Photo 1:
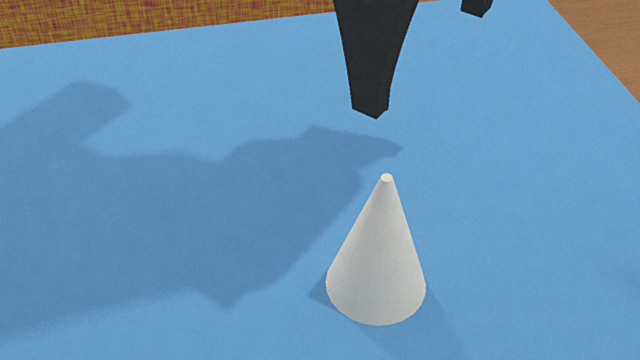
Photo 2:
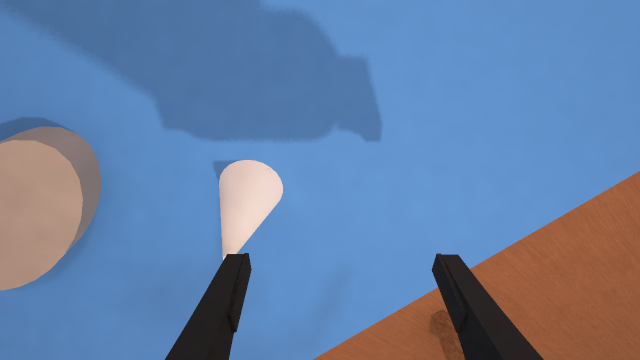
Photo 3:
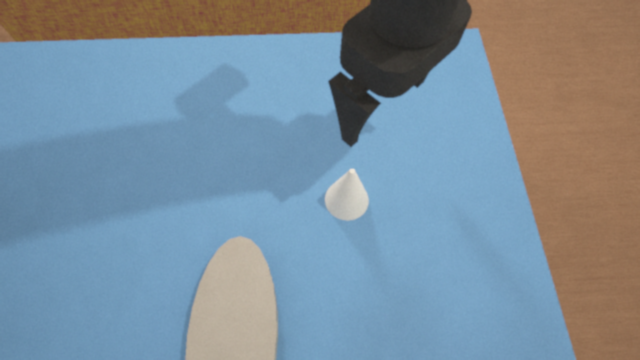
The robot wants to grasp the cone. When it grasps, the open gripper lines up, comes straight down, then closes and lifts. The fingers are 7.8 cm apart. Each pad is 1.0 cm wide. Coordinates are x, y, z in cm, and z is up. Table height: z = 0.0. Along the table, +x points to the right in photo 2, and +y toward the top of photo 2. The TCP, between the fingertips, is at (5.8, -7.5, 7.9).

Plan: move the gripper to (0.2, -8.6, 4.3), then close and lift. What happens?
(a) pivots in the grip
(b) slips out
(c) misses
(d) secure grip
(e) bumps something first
d
